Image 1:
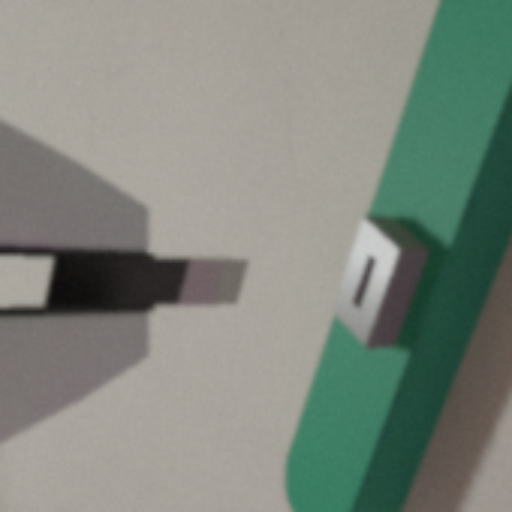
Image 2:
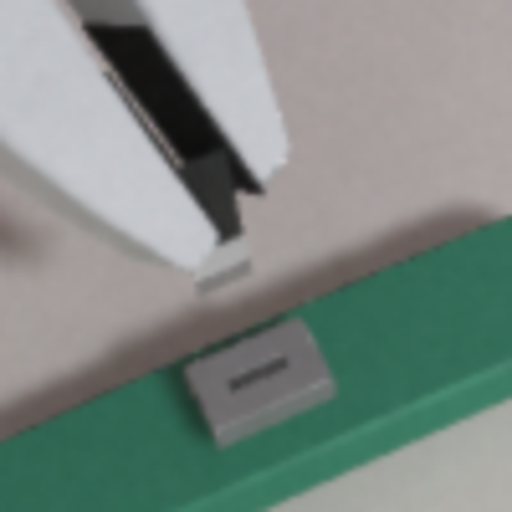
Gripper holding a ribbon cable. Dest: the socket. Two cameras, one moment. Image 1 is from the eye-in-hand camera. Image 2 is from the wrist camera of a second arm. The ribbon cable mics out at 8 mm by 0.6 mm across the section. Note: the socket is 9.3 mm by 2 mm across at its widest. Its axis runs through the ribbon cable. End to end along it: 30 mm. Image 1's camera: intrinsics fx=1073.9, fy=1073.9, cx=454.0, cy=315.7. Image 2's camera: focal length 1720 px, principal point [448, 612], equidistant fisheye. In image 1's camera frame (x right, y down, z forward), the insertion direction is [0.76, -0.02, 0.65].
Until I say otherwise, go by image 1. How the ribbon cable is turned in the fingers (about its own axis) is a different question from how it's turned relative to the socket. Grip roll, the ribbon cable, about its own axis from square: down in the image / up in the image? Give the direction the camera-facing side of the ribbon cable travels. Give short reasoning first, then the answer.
Across its leading end, its midline runs from [235, 303] to [248, 259]
Square in the fingers, that would run from [242, 307] to [242, 256]
So it's rolled about 30° down in the image
So: down
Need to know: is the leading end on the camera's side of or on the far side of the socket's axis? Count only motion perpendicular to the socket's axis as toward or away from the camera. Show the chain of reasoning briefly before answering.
Image 1: leading end at [242, 281], socket at [364, 282]
Image 2: leading end at [225, 283], socket at [257, 372]
Let g be the gap along the axis, d the offset away from image 1's camera, and s the offset downward in image 1
s ≈ 0.0 mm
In image 1 it looks 19.0 mm out along the axis: 0.81 g + 0.59 d = 19.0
In image 2 it looks 13.0 mm out along the axis: 0.47 g - 0.66 d + 0.59 s = 13.0
Solving: g = 24.9 mm, d = -2.0 mm
So: camera's side
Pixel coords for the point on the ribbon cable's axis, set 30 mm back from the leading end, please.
[49, 281]
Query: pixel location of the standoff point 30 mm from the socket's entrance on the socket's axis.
[207, 281]
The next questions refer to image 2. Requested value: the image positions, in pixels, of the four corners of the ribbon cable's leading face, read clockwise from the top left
[198, 293], [251, 269], [252, 273], [199, 296]
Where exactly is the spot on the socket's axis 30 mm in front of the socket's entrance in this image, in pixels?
[232, 271]
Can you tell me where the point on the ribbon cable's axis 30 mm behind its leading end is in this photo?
[195, 161]
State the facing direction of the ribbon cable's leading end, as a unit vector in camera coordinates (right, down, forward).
[0.01, 0.33, 0.95]
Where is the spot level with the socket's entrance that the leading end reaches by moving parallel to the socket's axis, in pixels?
[246, 366]
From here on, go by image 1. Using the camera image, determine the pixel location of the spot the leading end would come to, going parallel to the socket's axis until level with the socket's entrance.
[371, 282]
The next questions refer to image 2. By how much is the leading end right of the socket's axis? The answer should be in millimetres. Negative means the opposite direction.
-1.3
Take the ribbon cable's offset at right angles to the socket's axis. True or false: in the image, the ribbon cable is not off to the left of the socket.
False
